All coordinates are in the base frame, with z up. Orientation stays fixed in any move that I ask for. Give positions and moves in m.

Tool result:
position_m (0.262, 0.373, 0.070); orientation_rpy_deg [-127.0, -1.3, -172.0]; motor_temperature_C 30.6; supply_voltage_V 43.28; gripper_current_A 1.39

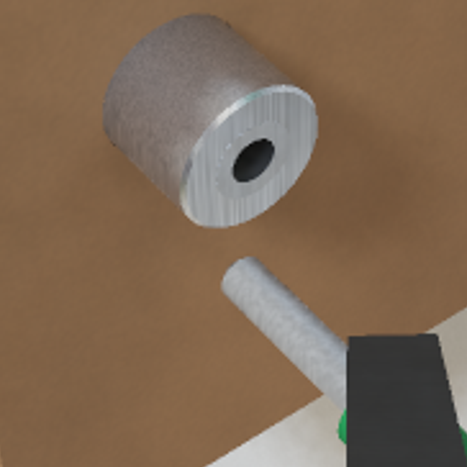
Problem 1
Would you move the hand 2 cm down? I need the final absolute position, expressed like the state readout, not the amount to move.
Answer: (0.262, 0.373, 0.050)
